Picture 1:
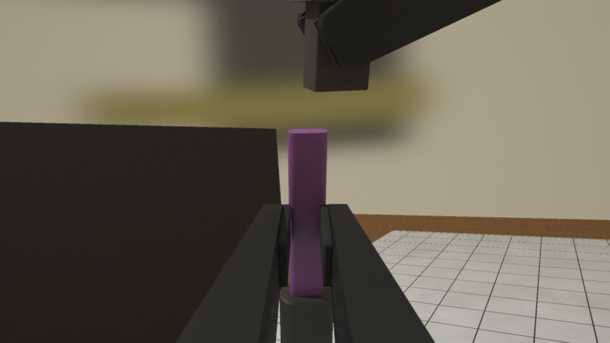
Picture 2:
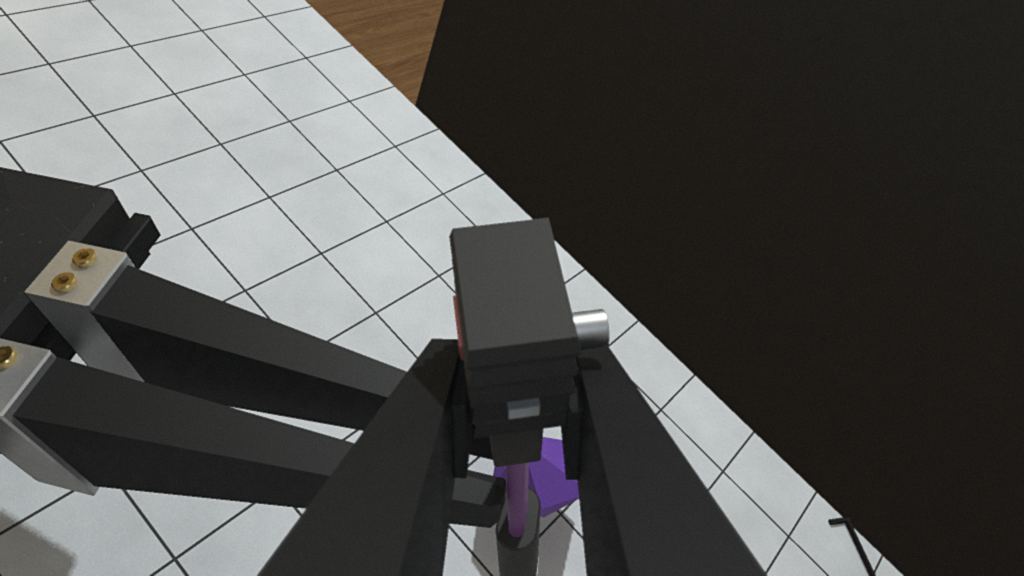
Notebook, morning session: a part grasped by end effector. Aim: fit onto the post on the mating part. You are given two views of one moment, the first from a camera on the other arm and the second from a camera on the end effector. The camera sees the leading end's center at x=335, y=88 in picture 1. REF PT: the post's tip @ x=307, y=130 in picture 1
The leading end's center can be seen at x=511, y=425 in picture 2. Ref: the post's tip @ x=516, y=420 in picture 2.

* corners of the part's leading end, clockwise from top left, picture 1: x=302, y=86, x=353, y=85, x=368, y=90, x=315, y=92
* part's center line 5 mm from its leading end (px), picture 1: x=336, y=68
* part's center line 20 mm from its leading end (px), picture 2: x=511, y=370
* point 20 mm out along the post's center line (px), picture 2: x=516, y=367
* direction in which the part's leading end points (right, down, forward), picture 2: [0.00, 0.59, 0.81]
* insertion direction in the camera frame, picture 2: [0.01, 0.61, 0.79]
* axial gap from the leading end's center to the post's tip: 11.3 mm
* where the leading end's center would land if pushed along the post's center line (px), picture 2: x=512, y=452
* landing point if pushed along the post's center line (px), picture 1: x=333, y=130
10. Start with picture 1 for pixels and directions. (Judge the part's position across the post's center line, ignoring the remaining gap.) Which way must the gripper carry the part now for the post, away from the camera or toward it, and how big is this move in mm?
Toward the camera, 1.0 mm.
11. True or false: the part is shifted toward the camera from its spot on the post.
False
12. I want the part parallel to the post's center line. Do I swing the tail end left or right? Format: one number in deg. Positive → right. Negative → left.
-1.6
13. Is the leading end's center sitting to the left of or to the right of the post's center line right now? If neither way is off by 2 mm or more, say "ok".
right
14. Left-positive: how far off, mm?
-7.1 mm
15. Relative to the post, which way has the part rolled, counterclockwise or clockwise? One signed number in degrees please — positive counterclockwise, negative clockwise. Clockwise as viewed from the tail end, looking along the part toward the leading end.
16.7
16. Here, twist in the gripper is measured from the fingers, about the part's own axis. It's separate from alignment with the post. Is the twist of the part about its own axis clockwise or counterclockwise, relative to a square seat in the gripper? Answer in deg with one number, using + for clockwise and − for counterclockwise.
-9.6
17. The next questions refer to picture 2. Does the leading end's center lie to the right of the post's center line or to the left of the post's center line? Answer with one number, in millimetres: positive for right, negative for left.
-1.1
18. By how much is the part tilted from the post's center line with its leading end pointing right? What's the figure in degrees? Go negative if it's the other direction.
-0.8
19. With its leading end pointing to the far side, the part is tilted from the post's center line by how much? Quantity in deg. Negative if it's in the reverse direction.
1.9
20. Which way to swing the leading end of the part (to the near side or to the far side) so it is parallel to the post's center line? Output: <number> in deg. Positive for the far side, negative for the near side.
-1.9
